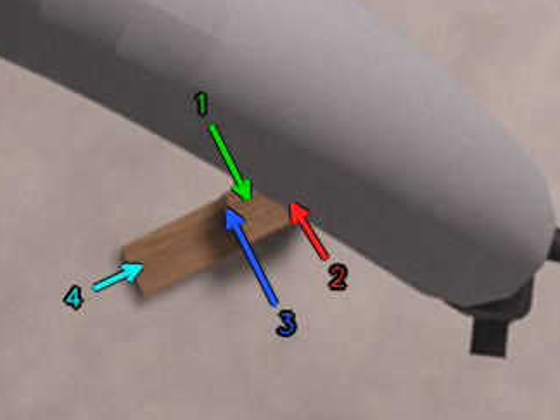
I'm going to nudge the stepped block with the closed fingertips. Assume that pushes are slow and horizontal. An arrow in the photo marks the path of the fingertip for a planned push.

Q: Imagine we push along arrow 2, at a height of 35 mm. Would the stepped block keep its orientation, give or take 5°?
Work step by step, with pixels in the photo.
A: The push goes from [324, 257] to [293, 206].
In the photo, it goes mostly up.
The center of mass is at [246, 214]. Projected to the push's height, it's at [249, 211].
The push's line passes right of the center of mass.
Pushing up, right of the center of mass, turns it counterclockwise.
Answer: No
